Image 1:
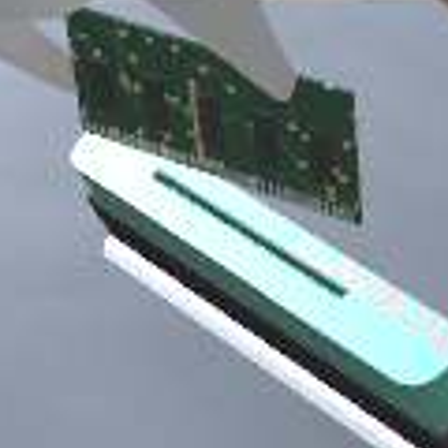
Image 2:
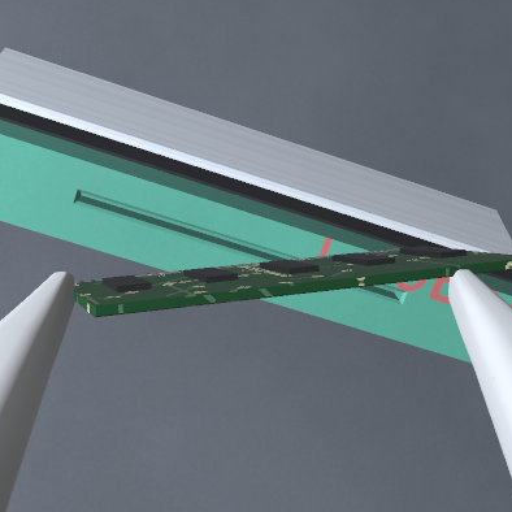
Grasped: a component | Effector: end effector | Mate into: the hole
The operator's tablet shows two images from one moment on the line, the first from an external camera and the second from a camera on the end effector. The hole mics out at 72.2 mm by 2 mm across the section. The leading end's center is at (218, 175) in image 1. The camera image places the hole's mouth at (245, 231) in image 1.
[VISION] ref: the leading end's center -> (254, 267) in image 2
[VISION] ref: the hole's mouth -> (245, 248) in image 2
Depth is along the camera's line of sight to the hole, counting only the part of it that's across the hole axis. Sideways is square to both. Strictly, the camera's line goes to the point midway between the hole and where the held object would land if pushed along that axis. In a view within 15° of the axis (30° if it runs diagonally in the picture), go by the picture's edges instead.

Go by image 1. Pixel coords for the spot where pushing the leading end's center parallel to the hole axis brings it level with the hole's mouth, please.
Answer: (250, 226)
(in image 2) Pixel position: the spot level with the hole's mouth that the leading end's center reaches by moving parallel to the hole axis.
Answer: (247, 241)
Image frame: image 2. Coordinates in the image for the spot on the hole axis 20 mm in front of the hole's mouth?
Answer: (252, 279)
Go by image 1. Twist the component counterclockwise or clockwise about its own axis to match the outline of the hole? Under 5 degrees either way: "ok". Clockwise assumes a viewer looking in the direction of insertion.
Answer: clockwise
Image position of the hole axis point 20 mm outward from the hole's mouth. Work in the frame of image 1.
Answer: (208, 172)
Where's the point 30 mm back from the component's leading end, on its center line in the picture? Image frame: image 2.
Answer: (319, 280)
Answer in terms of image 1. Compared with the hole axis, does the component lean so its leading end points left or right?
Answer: left
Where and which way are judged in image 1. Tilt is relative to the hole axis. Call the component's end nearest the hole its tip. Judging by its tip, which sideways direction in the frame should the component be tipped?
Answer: Right
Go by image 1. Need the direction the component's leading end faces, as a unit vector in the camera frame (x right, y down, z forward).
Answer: [0.08, 0.79, 0.61]
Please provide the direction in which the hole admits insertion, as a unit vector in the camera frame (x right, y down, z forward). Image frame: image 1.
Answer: [0.41, 0.69, 0.60]
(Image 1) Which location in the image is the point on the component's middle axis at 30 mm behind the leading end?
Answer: (206, 69)
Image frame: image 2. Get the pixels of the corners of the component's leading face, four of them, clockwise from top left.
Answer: (71, 281), (414, 247), (414, 254), (71, 290)
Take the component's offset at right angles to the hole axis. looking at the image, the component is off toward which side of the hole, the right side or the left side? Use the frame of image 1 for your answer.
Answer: the right side
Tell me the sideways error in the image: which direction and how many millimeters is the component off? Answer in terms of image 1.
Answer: Right, 2 mm
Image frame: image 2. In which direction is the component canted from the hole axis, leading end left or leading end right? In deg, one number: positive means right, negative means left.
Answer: -18
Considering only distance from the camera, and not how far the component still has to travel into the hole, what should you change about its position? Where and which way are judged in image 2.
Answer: Move it farther from the camera
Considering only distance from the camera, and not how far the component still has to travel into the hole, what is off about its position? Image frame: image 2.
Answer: It is too close to the camera
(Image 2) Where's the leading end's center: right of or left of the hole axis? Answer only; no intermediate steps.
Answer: right
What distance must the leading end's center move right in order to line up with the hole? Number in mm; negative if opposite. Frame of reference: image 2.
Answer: -1
